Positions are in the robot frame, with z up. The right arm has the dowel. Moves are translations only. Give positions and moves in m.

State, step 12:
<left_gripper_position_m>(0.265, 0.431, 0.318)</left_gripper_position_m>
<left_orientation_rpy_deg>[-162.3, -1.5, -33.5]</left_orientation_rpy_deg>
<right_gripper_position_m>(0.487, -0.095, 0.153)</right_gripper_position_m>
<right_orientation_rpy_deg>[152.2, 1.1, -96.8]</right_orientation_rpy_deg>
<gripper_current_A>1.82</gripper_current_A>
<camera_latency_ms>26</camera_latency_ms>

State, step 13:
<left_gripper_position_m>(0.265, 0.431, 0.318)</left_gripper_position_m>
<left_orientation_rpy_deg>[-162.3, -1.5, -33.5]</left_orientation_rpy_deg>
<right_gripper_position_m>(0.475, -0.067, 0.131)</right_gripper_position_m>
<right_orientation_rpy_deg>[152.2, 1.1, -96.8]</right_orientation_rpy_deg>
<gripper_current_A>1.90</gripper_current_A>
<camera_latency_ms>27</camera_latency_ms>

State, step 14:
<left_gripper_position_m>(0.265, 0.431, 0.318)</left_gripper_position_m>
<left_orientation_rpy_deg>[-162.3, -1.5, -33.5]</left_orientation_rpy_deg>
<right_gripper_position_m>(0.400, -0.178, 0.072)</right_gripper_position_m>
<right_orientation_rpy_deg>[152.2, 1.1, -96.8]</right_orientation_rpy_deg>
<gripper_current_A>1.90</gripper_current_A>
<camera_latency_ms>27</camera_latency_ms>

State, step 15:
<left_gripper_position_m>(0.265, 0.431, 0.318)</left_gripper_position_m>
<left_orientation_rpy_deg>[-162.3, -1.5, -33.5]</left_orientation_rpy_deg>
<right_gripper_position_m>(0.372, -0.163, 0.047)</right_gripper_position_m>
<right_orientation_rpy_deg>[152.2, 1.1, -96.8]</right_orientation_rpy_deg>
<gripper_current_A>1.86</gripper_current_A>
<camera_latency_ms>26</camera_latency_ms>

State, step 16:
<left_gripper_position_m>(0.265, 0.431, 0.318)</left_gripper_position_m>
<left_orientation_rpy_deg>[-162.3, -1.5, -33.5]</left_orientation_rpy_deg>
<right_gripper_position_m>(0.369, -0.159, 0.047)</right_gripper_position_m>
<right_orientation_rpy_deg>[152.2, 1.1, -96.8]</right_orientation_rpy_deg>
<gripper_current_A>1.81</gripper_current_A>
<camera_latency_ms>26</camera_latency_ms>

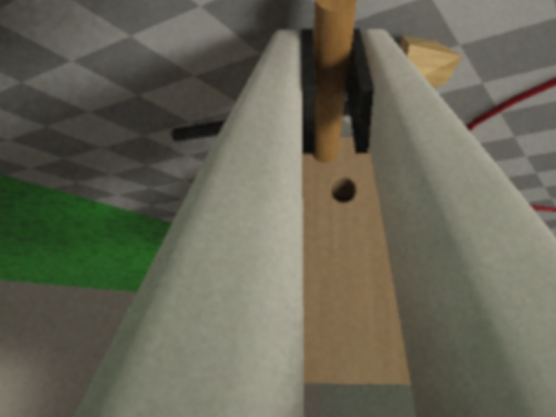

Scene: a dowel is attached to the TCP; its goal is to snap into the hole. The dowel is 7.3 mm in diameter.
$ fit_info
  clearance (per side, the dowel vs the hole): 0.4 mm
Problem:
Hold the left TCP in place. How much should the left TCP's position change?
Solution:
(0.000, 0.000, 0.000)
